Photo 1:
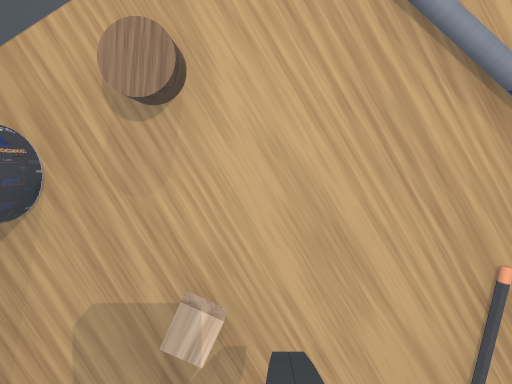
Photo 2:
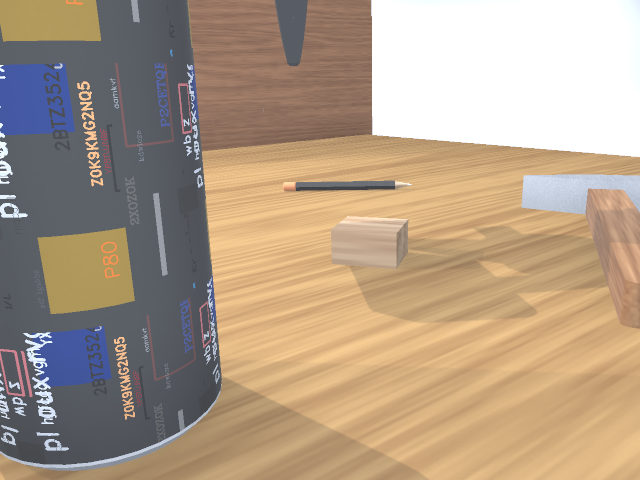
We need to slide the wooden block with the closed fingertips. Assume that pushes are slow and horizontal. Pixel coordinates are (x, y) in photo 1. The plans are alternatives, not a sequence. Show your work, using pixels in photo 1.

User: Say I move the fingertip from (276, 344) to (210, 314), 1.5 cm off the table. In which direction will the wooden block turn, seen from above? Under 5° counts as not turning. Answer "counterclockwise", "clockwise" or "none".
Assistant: Center of mass: (194, 328)
Looking along the push, its line passes 1.6 cm right of the center of mass.
Pushing on the right turns it counterclockwise.
Answer: counterclockwise

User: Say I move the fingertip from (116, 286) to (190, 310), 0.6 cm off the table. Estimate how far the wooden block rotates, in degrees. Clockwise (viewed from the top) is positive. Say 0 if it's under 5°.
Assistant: Center of mass: (194, 328)
Looking along the push, its line passes 0.9 cm left of the center of mass.
Pushing on the left turns it clockwise.
Answer: 25

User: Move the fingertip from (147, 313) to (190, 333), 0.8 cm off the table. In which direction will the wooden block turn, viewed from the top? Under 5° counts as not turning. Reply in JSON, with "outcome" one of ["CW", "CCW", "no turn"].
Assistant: Center of mass: (194, 328)
Looking along the push, its line passes 0.5 cm right of the center of mass.
Pushing on the right turns it counterclockwise.
Answer: {"outcome": "CCW"}
